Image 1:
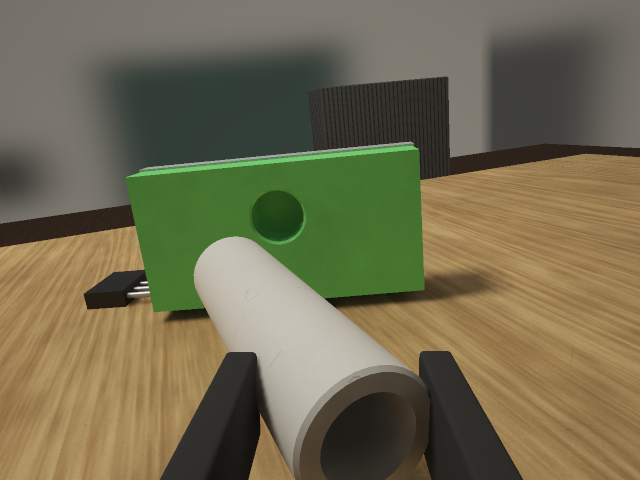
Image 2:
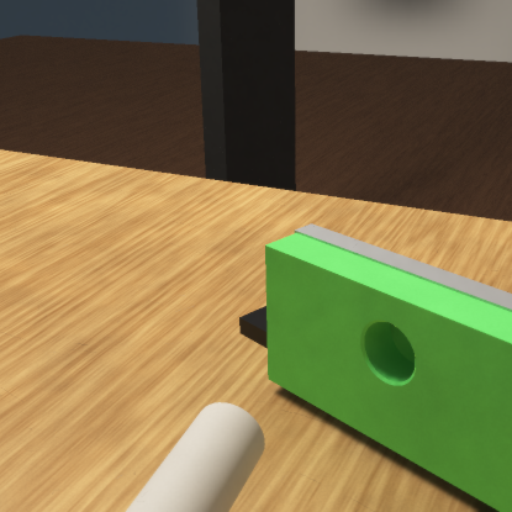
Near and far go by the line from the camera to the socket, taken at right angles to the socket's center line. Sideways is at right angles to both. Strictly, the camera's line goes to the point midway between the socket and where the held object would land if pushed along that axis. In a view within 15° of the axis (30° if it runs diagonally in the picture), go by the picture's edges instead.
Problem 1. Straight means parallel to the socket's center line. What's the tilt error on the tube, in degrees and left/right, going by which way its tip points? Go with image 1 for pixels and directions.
21° left

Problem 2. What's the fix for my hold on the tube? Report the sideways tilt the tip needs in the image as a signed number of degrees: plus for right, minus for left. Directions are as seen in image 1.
21°

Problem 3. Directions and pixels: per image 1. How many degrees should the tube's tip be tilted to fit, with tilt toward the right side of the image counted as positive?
21°

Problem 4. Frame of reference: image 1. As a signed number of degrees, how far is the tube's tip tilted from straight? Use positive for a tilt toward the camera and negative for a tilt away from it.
-14°

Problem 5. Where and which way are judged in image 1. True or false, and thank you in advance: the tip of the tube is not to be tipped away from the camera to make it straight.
True

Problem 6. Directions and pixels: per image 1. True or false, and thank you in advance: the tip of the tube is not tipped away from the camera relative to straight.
False

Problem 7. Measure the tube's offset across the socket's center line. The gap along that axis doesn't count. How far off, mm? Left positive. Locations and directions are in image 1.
4 mm

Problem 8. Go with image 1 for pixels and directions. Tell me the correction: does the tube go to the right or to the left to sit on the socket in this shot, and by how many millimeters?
To the right, 4 millimeters

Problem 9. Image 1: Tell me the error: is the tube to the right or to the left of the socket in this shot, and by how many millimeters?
To the left, 4 millimeters

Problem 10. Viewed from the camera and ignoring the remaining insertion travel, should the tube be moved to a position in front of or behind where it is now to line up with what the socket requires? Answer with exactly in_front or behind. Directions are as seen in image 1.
in_front
